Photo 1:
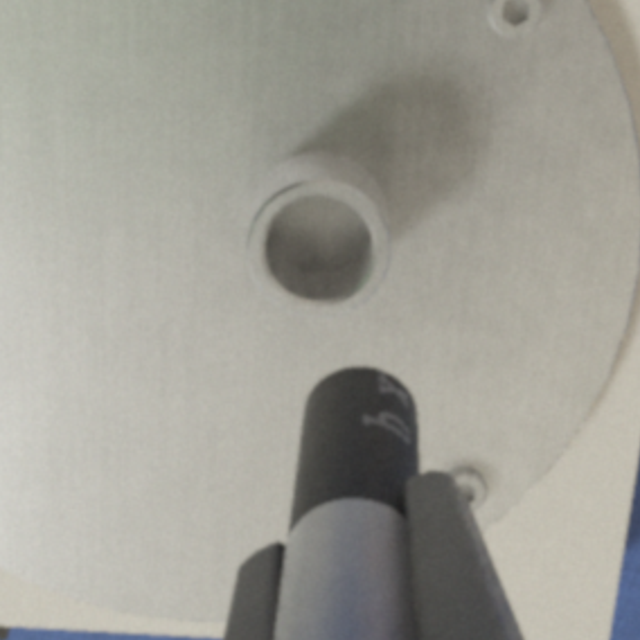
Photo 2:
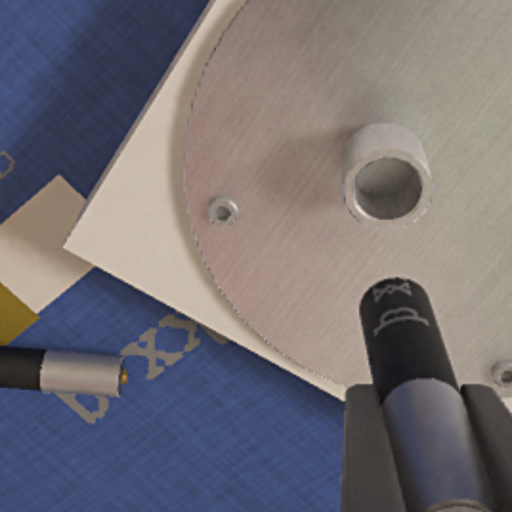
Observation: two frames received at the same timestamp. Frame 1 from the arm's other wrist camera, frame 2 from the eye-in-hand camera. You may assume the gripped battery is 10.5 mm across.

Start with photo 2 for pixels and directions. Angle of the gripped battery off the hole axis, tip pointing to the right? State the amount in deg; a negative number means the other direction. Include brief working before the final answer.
Tip at (394, 307)
30 mm back along its center line: (431, 447)
If it were straight, that would be at (417, 449)
The difference has a component of 14.0 px to the right
At about 8.62 px/mm, that's 14.0 / 8.62 = 1.6 mm
Its rear end leans asin(1.6 / 30) = 3° that way, so its tip points to the left
Answer: -3

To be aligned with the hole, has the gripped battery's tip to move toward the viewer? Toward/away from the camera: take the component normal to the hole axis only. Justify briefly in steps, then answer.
Photo 2: tip at (394, 307), hole at (388, 191)
Photo 1: tip at (360, 416), hole at (318, 251)
Let g be the gap along the axis, d the offset away from photo 2's camera, and s the offset to the right in photo 2
s ≈ -2.3 mm
In photo 2 it looks 16.9 mm out along the axis: 0.44 g + 0.9 d + 0.01 s = 16.9
In photo 1 it looks 15.0 mm out along the axis: 0.31 g - 0.72 d + 0.63 s = 15.0
Solving: g = 45.3 mm, d = -3.3 mm
Answer: No
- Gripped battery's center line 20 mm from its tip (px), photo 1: (355, 530)
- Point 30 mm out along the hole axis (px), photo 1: (317, 343)
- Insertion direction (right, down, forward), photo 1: [0.04, -0.40, 0.92]
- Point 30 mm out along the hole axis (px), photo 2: (403, 271)
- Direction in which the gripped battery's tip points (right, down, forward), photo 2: [-0.02, -0.36, 0.93]
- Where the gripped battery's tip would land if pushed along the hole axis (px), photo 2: (373, 177)
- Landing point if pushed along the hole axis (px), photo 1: (351, 259)

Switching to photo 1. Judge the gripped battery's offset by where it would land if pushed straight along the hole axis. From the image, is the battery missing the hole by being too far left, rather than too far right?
No

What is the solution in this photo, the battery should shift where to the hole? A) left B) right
A
